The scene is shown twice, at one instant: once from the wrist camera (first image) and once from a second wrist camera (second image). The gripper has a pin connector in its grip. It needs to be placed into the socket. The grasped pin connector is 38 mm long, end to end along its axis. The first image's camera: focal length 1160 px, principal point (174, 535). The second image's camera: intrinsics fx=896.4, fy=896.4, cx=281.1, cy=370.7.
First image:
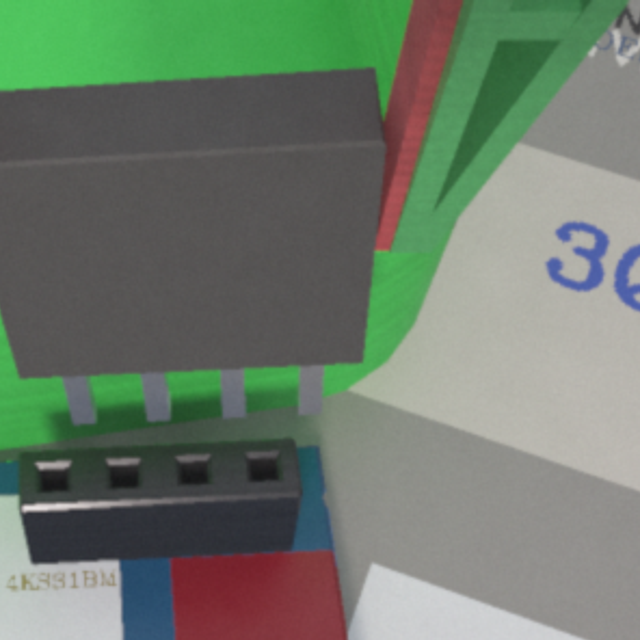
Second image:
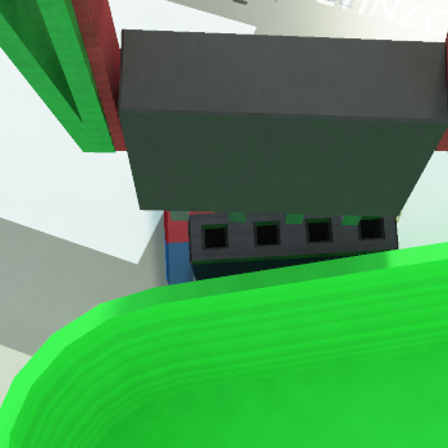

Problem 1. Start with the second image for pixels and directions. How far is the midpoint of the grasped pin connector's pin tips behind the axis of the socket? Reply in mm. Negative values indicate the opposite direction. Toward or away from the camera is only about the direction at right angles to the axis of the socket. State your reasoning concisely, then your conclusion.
The second image: leading end at (265, 215), socket at (293, 232)
The first image: leading end at (196, 410), socket at (159, 471)
Let g be the gap along the axis, d the offset away from the second image's camera, and s the offset to the right in the second image
s ≈ -4.1 mm
In the second image it looks 2.3 mm out along the axis: 0.35 g + 0.94 d + 0.04 s = 2.3
In the first image it looks 6.5 mm out along the axis: 0.55 g - 0.83 d + 0.01 s = 6.5
Solving: g = 10.1 mm, d = -1.2 mm
Final answer: -1.2

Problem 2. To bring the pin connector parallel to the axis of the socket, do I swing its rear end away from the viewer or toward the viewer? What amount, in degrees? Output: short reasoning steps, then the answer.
If it were straight, the pin connector would be seen about 21° from end-on
It's seen about 21° from end-on
Its rear end leans 21 - 21 = 0°
Final answer: 0°

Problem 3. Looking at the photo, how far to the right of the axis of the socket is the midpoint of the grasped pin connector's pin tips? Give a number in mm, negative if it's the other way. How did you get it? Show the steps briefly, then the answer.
Leading end at (265, 215), socket at (293, 232)
Gap along the axis ≈ 10.2 mm
Pushed straight in, it lands at (266, 239)
Its miss has a component of 26.6 px to the left
Scale that way ≈ 6.53 px/mm
Offset = 26.6 / 6.53 = 4.1 mm
Final answer: -4.1

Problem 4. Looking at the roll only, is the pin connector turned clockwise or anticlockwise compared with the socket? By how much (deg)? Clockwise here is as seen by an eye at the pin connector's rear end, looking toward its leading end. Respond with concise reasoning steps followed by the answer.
Across its leading end, its midline runs from (171, 212) to (357, 217)
Matched to the socket, that would run from (171, 218) to (357, 212)
So it's rolled about 3° clockwise
Final answer: 3° clockwise

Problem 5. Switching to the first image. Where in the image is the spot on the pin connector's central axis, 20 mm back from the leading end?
(184, 279)

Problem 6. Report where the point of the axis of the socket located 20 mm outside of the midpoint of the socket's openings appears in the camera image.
(157, 360)

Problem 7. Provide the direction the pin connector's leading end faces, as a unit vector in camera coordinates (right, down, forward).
[0.07, 0.51, 0.86]

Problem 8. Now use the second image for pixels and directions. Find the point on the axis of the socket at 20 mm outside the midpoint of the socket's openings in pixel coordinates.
(294, 179)

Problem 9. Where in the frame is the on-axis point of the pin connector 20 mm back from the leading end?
(274, 154)

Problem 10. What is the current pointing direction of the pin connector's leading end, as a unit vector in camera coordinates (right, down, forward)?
[-0.07, 0.19, 0.98]

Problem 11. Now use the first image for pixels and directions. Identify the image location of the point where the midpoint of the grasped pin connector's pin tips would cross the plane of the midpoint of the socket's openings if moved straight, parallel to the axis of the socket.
(194, 463)
